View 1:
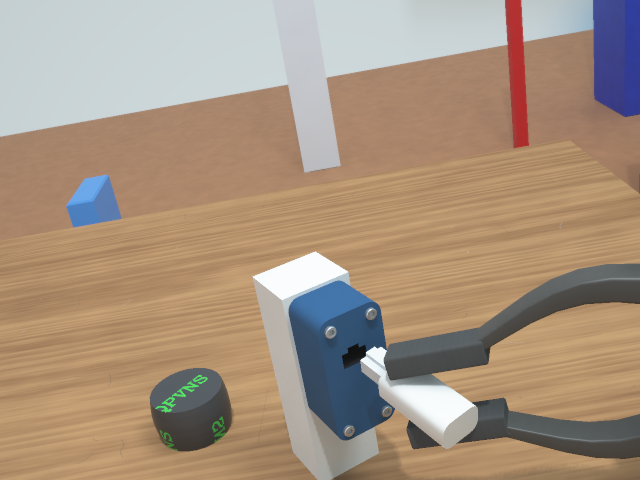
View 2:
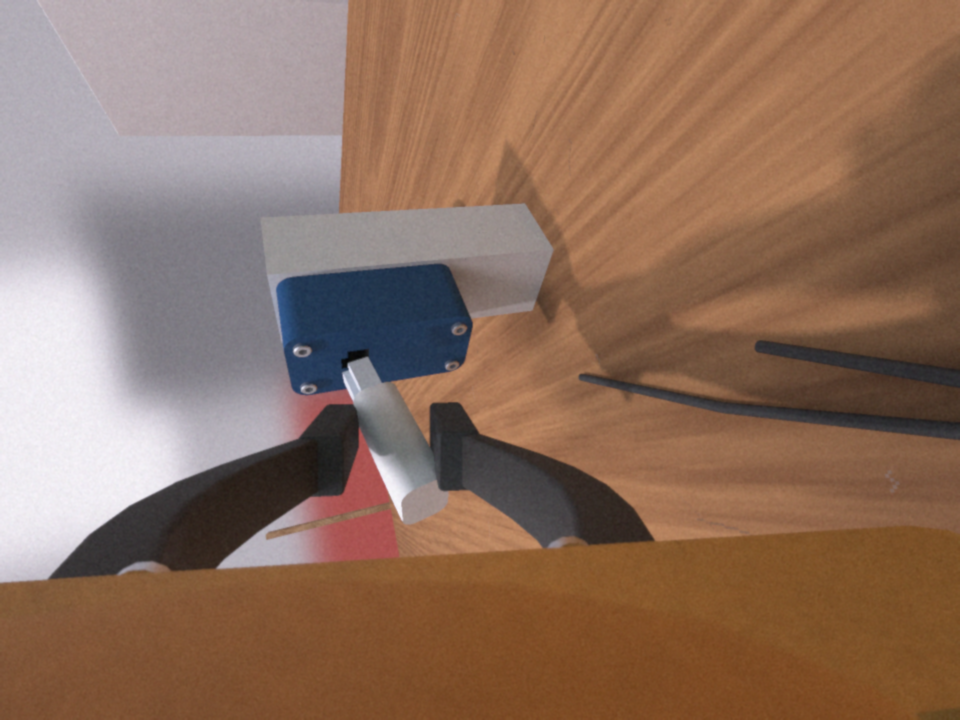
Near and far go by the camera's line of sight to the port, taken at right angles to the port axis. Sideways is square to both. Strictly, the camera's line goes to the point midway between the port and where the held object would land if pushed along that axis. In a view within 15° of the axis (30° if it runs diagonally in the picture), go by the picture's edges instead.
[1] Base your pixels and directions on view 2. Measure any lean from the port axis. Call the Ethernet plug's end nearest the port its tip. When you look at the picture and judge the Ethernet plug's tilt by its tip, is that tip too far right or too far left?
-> The tip is too far left.
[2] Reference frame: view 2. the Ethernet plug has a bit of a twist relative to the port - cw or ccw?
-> ccw
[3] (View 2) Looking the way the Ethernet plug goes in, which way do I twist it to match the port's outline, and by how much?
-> Clockwise, 3.4°
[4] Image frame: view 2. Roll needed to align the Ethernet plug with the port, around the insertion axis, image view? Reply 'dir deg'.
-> cw 3.4
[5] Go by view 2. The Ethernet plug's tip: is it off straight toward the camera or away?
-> Away, by 5.5°.
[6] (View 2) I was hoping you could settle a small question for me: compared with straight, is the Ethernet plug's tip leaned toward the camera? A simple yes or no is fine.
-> No
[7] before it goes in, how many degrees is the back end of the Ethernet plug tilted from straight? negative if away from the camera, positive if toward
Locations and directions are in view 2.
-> +5.5°
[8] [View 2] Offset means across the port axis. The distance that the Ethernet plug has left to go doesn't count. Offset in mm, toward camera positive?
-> 3.8 mm
